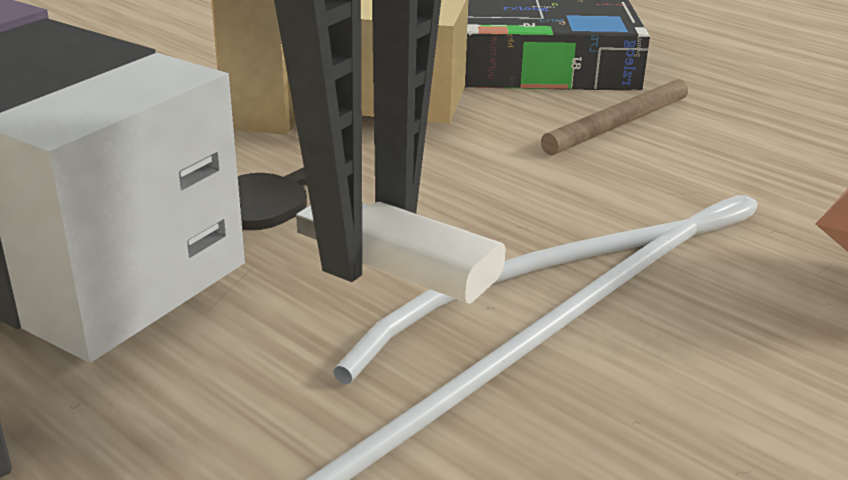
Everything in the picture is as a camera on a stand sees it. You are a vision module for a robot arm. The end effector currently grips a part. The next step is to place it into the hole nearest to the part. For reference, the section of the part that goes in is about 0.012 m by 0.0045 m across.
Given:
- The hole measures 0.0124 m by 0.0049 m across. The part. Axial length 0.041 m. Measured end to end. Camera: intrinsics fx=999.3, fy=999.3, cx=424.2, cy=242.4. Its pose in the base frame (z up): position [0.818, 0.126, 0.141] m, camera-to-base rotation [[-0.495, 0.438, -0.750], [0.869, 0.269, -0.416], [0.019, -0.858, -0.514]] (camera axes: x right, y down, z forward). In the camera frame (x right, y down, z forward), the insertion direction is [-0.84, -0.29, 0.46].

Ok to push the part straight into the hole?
Yes. It's lined up and straight, so guide it straight in.
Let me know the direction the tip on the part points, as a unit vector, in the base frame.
[-0.06, -1.00, 0.00]
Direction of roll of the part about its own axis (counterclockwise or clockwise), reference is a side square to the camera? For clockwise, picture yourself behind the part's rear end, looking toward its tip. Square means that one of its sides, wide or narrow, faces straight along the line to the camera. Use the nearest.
counterclockwise
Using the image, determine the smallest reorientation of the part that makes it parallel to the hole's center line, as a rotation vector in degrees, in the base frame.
[0, 0, 0]
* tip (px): x=313, y=211
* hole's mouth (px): x=199, y=170
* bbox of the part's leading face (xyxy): [295, 191, 331, 233]
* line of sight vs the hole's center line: 49°
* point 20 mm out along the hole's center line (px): x=268, y=195
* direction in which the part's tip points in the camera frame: [-0.84, -0.29, 0.46]
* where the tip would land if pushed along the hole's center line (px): x=199, y=171
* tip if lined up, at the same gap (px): x=314, y=211
